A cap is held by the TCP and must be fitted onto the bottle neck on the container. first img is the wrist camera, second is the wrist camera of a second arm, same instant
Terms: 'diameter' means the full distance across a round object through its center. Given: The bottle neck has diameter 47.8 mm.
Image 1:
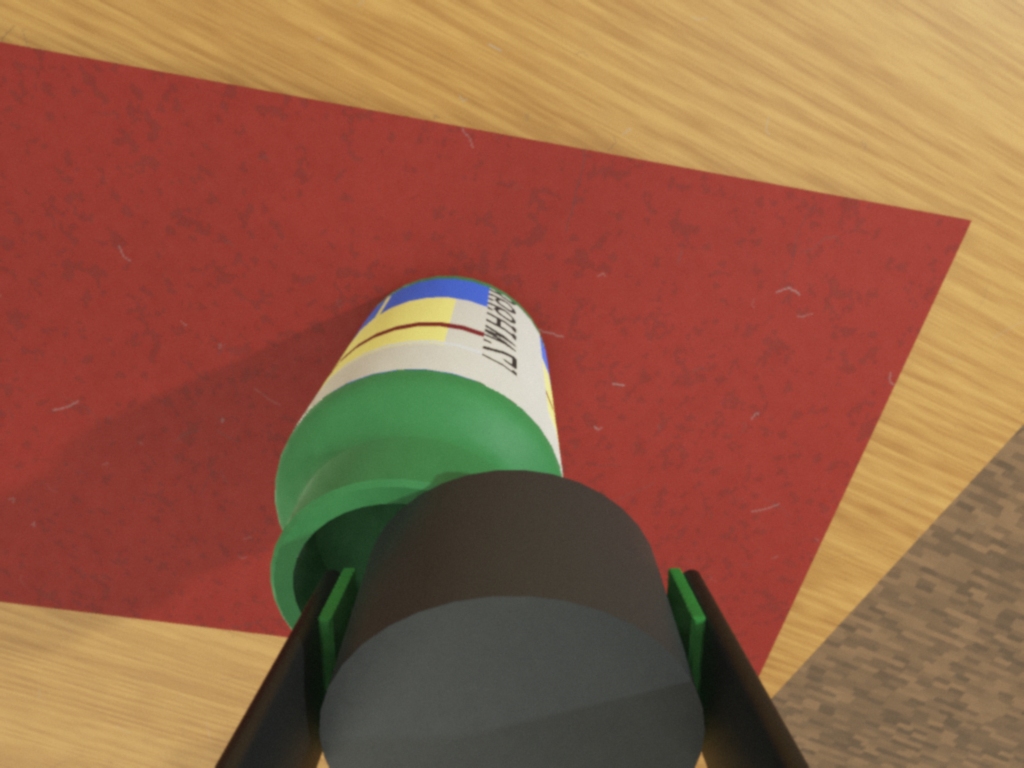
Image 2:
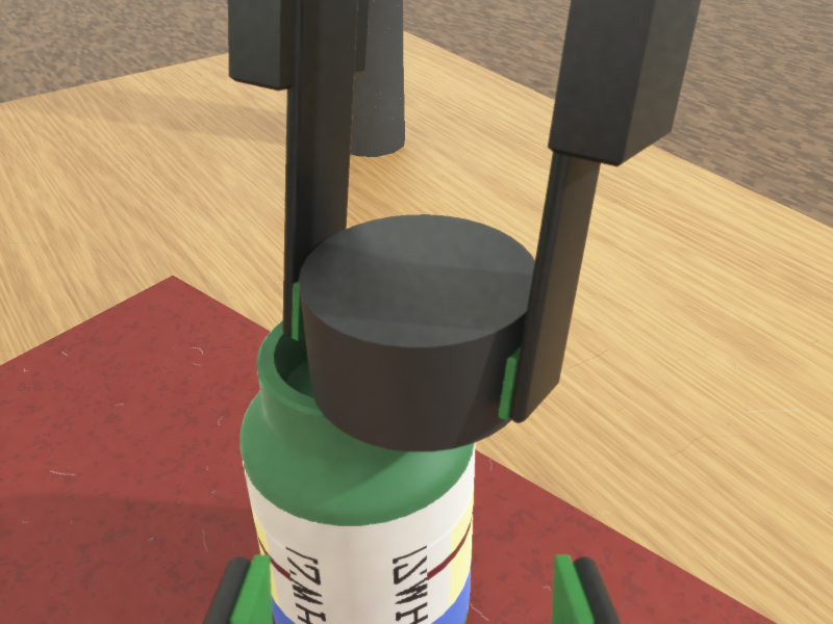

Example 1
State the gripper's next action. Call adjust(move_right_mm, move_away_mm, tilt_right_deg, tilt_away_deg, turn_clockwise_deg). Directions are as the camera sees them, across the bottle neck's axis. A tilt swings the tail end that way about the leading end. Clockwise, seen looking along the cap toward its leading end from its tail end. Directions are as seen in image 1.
adjust(-19.8, 2.5, 0, 0, 0)
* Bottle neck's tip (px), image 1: (401, 593)
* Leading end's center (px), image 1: (512, 594)
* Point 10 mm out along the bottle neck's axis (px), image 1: (392, 636)
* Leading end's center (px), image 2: (420, 373)
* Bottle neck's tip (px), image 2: (351, 349)
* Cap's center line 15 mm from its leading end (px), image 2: (420, 324)
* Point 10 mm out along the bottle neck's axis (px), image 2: (349, 317)
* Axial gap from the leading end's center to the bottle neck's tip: 0 mm
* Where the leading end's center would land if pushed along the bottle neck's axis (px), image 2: (420, 375)
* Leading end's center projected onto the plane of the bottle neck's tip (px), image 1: (512, 592)
